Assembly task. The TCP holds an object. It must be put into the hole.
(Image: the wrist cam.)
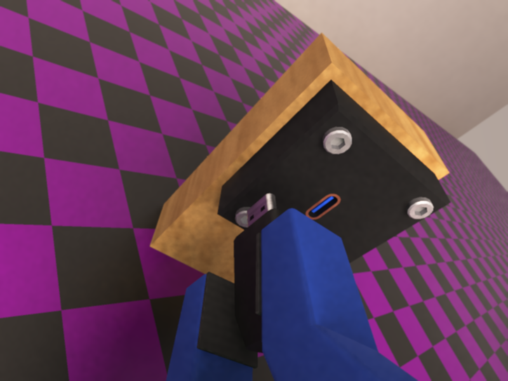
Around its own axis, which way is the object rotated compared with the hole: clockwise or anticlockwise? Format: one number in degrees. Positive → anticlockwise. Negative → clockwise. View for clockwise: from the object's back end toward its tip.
0
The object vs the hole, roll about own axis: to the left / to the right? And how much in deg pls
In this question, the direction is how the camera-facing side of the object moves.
0 deg
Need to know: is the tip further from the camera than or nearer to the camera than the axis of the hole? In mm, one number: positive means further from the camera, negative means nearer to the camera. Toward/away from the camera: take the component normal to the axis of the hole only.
-8
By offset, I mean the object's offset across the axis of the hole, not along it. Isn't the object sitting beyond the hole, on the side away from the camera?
No
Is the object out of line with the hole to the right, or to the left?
left
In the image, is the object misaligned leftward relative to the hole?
Yes
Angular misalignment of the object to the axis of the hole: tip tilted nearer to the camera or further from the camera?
Nearer
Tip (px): (260, 203)
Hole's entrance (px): (322, 207)
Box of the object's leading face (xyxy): [246, 192, 275, 214]
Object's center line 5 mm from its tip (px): (262, 221)
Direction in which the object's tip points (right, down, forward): [-0.06, -0.72, 0.69]
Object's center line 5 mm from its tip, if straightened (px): (260, 220)
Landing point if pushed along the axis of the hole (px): (261, 185)
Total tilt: 8 deg
